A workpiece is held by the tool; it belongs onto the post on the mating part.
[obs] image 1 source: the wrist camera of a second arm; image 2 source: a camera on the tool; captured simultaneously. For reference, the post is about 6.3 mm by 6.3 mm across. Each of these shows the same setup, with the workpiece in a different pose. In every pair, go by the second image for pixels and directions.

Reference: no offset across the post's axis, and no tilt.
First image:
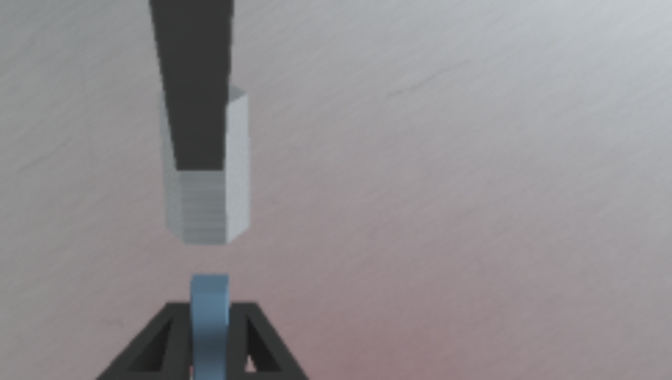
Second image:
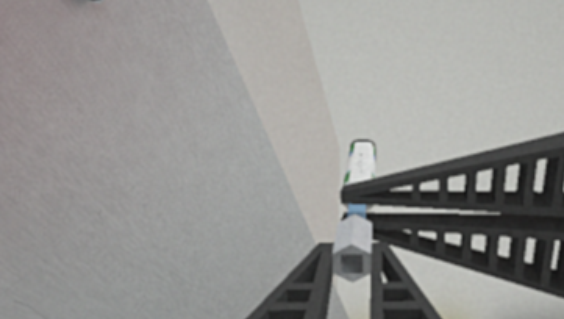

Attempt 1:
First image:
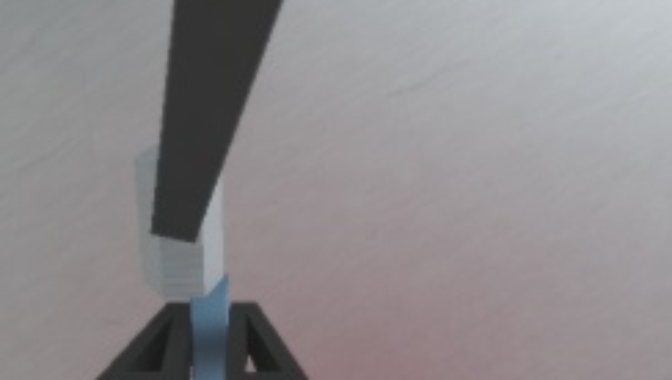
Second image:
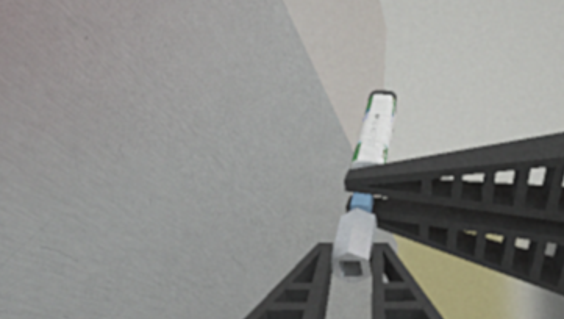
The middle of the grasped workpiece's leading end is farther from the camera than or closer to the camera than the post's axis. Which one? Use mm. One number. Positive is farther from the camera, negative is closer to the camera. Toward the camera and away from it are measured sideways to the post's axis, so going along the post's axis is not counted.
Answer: 4.4
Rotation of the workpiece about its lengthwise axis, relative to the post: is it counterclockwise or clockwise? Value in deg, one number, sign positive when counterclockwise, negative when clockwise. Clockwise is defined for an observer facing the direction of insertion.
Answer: 5
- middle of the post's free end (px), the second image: [360, 212]
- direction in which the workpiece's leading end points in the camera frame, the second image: [0.06, -0.59, 0.80]

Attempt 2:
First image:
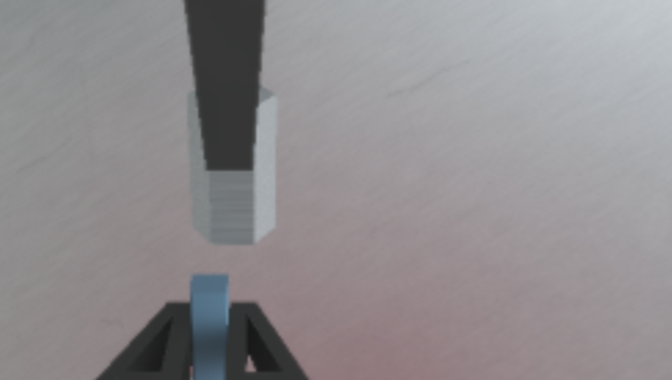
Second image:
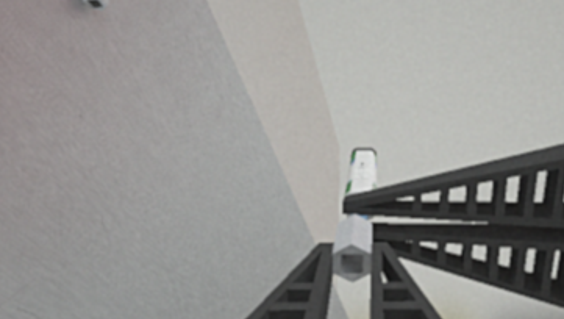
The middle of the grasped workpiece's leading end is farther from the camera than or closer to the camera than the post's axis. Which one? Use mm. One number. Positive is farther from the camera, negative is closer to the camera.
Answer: -4.2
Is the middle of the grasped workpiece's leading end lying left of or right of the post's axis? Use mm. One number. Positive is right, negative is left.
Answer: -1.0
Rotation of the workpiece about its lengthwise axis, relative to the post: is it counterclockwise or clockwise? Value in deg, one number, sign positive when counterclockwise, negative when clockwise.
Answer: 0
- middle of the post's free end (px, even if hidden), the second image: [358, 230]
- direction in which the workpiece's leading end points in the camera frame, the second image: [-0.02, -0.40, 0.92]

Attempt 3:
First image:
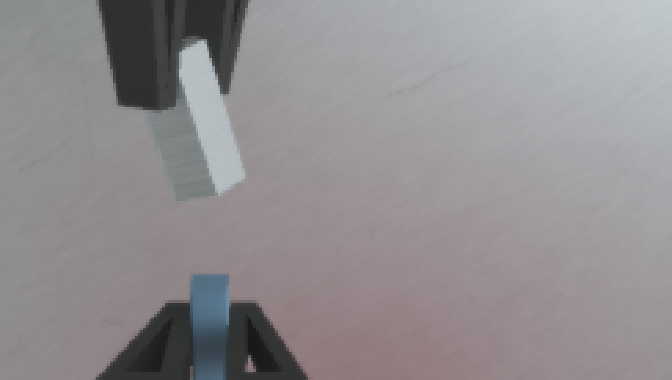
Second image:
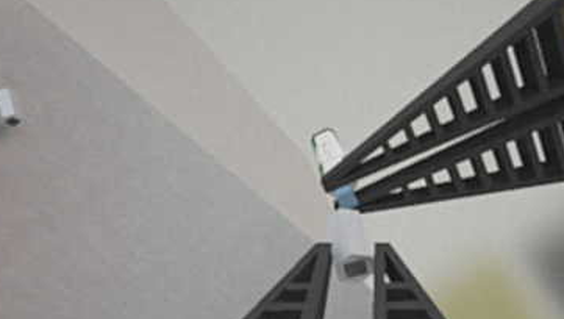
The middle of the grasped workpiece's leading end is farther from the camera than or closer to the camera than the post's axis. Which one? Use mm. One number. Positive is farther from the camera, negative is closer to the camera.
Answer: 0.5
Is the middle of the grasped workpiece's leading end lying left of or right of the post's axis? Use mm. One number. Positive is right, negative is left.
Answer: -3.6
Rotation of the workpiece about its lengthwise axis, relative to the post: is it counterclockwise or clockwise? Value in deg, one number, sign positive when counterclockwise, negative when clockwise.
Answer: -12
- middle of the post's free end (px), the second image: [347, 200]
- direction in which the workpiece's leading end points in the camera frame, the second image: [-0.23, -0.62, 0.75]

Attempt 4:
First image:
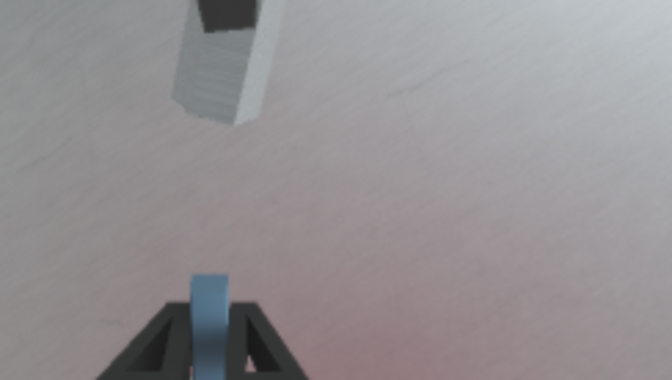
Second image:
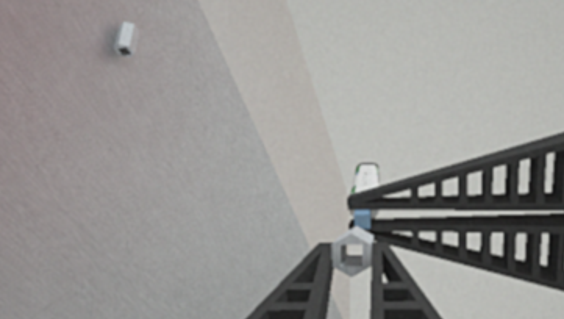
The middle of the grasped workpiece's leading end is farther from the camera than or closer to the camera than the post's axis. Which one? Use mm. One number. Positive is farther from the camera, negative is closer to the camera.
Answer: -1.5
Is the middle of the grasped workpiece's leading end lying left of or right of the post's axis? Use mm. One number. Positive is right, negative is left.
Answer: -1.0
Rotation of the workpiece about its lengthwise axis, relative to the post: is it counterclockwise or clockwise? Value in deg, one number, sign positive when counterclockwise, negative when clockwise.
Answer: -2
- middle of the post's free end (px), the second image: [362, 222]
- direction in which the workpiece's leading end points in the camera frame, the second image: [0.00, -0.07, 1.00]

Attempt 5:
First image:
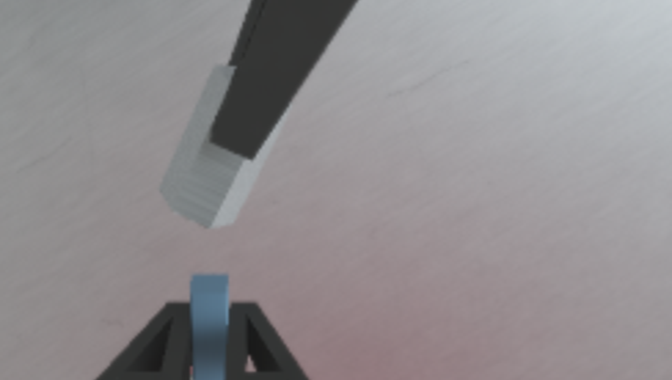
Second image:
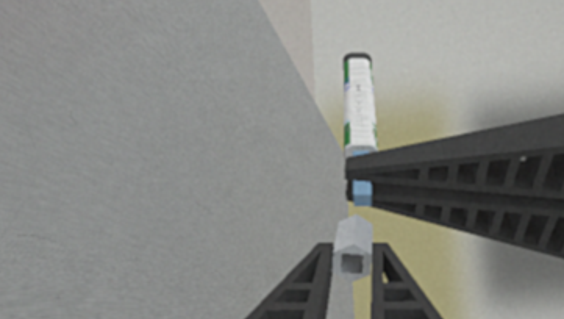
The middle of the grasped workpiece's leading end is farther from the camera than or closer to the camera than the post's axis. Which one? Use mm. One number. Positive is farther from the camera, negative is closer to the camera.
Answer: 2.1
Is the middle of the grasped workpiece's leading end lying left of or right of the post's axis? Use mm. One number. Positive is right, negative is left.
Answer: -2.9
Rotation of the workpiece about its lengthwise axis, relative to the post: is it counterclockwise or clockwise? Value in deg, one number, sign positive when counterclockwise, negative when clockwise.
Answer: -5
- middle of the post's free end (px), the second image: [362, 200]
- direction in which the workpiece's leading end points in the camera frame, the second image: [-0.02, -0.40, 0.92]
